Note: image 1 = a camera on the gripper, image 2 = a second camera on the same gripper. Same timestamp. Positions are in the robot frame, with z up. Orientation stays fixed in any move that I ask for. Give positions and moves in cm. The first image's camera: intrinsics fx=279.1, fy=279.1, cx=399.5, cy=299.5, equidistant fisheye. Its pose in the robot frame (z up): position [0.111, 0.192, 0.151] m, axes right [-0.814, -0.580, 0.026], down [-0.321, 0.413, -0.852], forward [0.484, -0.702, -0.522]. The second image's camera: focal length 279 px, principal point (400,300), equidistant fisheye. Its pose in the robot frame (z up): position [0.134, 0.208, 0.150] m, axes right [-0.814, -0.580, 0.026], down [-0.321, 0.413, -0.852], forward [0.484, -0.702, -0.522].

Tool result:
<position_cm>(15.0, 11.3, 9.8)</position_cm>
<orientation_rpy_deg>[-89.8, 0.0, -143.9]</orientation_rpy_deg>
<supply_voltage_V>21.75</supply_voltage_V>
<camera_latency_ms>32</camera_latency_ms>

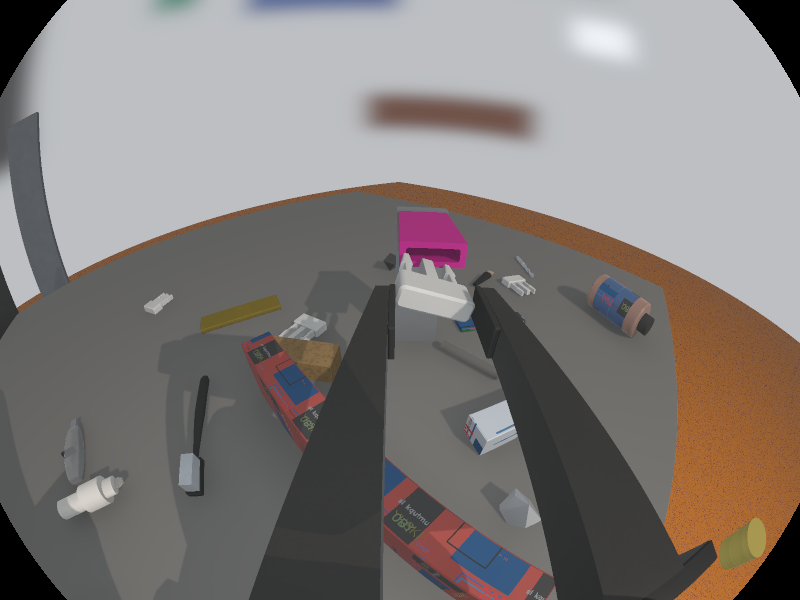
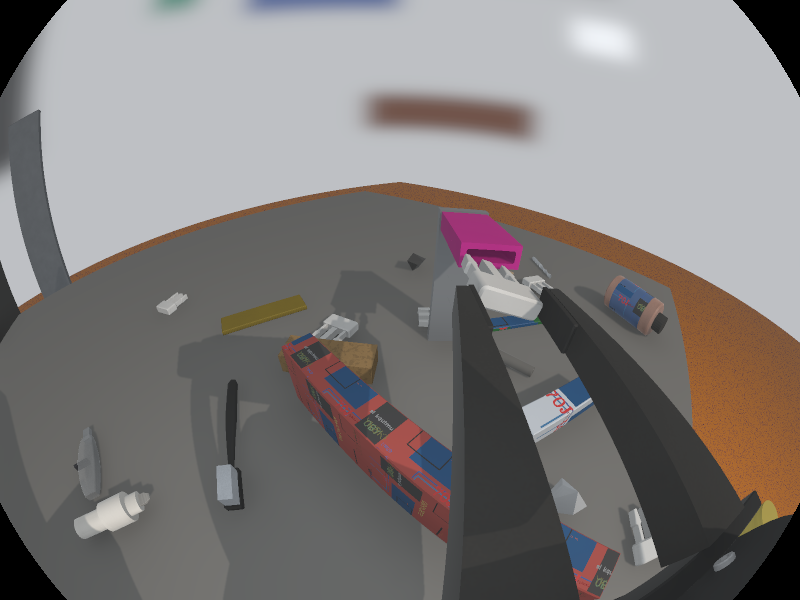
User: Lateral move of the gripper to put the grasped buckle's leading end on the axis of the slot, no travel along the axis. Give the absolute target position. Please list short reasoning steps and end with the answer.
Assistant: Now at (15.0, 11.3, 9.8)
Move by (-0.3, -0.2, 0.4)
x: 15.0 - 0.3 = 14.7
y: 11.3 - 0.2 = 11.1
z: 9.8 + 0.4 = 10.2
=> (14.7, 11.1, 10.2)
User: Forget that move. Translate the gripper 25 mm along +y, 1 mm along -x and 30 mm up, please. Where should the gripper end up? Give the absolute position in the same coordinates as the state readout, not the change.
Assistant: (14.9, 13.8, 12.8)
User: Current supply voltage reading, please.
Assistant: 21.75 V
